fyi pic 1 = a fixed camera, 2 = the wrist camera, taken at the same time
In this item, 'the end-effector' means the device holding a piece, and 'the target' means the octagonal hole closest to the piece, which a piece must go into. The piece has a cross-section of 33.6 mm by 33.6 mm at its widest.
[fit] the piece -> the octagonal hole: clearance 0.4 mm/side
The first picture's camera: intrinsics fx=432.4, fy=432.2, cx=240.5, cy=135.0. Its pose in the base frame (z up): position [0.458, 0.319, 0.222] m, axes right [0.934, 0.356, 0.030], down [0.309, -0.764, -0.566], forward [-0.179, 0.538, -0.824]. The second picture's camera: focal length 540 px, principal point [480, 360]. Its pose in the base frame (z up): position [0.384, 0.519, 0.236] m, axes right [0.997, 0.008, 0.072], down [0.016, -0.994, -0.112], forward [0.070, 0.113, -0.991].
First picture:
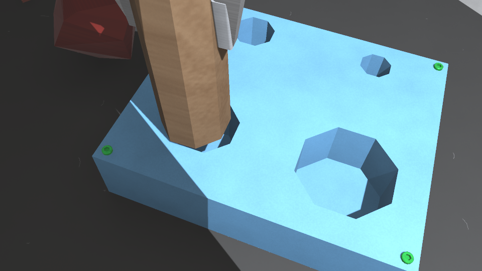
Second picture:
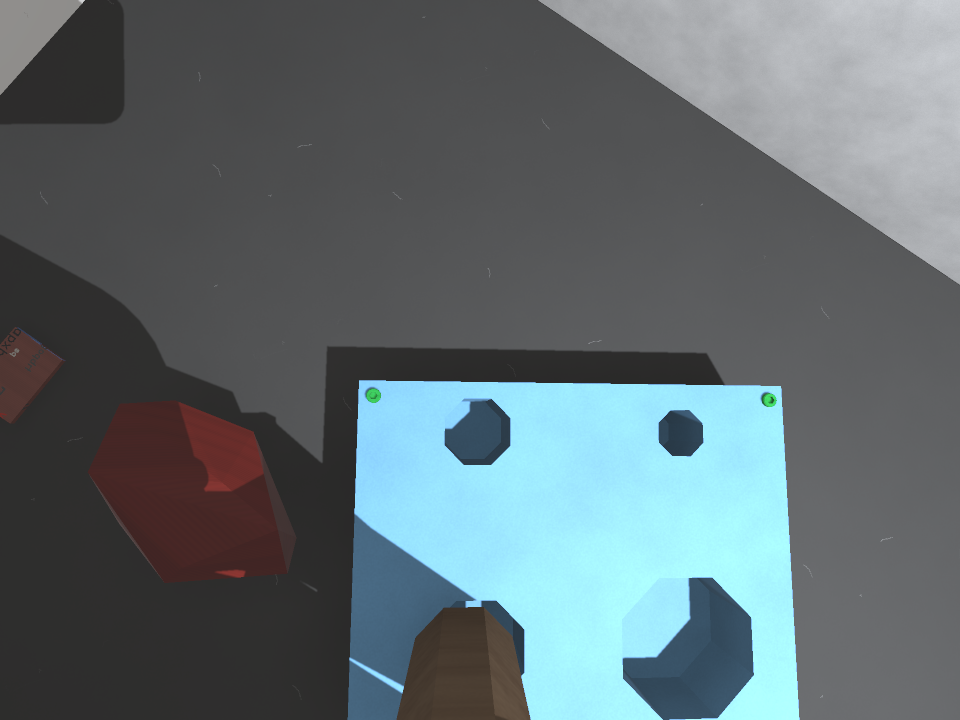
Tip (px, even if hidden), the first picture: [196, 121]
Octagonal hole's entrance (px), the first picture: [204, 123]
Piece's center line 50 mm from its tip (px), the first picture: [185, 50]
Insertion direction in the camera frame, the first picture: [-0.03, 0.57, 0.82]
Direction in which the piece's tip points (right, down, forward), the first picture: [0.01, 0.58, 0.81]
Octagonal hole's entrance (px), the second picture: [475, 652]
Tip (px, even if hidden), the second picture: [463, 656]
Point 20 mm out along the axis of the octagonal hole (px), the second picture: [479, 679]
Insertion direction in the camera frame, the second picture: [-0.07, 0.11, 0.99]
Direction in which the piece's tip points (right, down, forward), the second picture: [-0.03, 0.11, 0.99]
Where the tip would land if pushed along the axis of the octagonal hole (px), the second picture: [463, 655]
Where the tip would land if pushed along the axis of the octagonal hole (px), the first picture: [196, 122]
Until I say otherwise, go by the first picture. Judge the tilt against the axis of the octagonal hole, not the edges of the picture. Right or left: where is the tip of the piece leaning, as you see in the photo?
right
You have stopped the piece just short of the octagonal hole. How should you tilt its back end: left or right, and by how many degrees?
Right, 2°
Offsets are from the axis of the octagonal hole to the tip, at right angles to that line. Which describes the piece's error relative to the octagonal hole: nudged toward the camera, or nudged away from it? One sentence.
It's nudged away from the camera.
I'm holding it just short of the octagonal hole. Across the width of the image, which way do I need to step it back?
To the right.
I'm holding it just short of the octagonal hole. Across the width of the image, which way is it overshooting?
To the left.
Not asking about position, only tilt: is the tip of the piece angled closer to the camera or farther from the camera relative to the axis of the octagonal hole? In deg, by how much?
Closer, 1°
